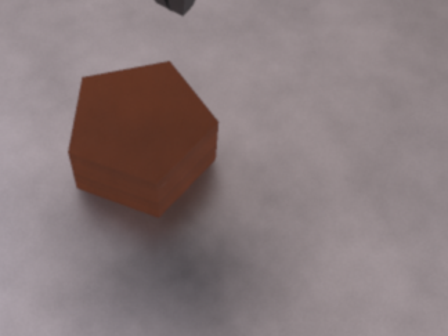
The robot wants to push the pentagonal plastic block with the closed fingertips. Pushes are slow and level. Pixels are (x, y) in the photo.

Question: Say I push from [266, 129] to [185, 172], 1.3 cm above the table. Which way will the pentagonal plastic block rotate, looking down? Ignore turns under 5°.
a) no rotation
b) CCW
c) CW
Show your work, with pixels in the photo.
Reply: In the photo, it goes mostly left.
The center of mass is at [140, 136].
The push's line passes below the center of mass.
Pushing left, below the center of mass, turns it clockwise.
Answer: c
